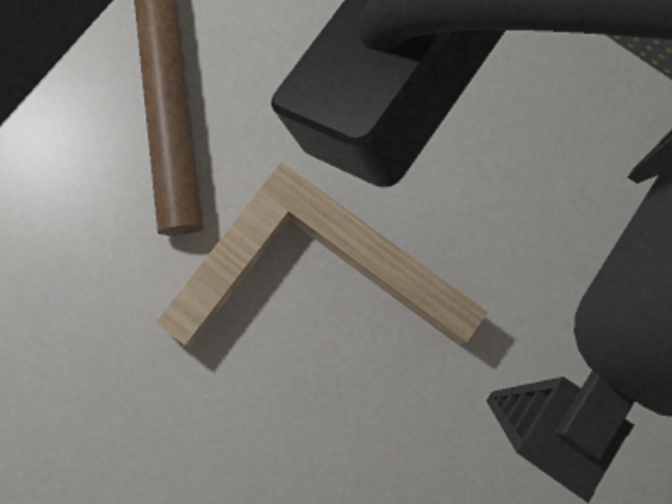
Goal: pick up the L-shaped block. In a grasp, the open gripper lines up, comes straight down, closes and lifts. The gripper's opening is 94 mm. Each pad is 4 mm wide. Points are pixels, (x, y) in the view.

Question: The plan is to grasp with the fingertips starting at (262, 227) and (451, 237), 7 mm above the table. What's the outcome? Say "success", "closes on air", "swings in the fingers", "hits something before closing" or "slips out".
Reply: hits something before closing
